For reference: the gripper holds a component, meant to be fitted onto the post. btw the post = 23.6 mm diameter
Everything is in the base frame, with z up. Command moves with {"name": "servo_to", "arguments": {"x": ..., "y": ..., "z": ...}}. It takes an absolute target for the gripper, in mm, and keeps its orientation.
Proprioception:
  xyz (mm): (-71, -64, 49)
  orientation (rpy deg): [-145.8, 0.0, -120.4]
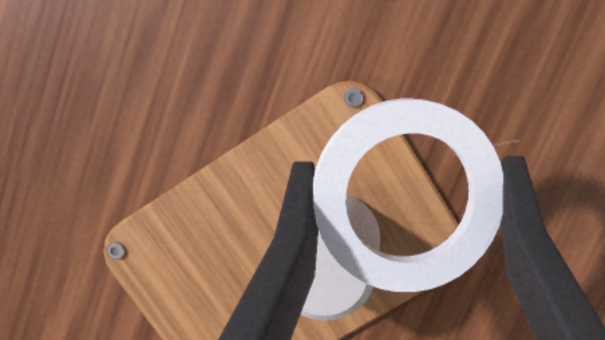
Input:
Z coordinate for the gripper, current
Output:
49 mm
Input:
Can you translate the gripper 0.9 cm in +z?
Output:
{"name": "servo_to", "arguments": {"x": -71, "y": -64, "z": 58}}
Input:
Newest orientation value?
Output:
[-145.8, 0.0, -120.4]
